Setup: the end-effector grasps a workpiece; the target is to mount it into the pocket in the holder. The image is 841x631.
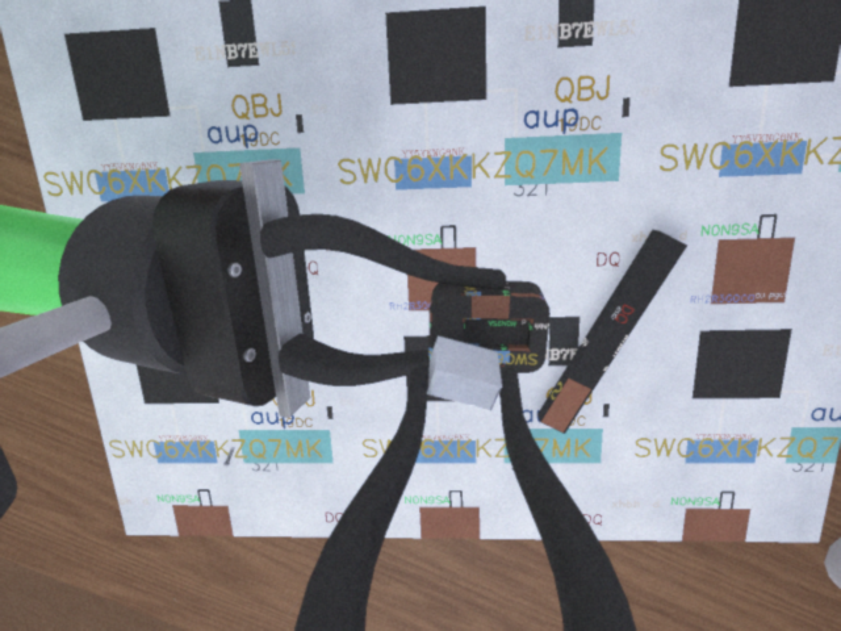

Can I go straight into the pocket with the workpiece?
No. Swing the workpiece's rear end 5.6° nearer to the camera, pivoting on its leading end. Roll it 16.2° anticlockwise, as seen from its rear end. Move the workpiece 11 mm to the right and 6 mm nearer to the camera. Then guide it straight in.

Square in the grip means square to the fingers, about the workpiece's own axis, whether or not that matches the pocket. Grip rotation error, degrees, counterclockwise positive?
-16.2°

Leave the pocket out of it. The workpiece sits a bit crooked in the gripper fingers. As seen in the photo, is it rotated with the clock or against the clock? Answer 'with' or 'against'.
with
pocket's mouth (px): (497, 334)
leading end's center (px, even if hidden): (463, 353)
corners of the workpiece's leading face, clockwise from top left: (440, 337), (493, 351), (486, 369), (434, 355)
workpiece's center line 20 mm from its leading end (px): (463, 391)
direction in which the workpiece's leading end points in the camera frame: [0.06, -0.46, 0.88]

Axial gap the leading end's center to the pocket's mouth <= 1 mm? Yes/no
yes
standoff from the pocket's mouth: 1 mm
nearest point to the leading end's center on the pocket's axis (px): (497, 335)
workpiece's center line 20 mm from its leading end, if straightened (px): (463, 386)
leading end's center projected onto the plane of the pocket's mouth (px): (463, 352)
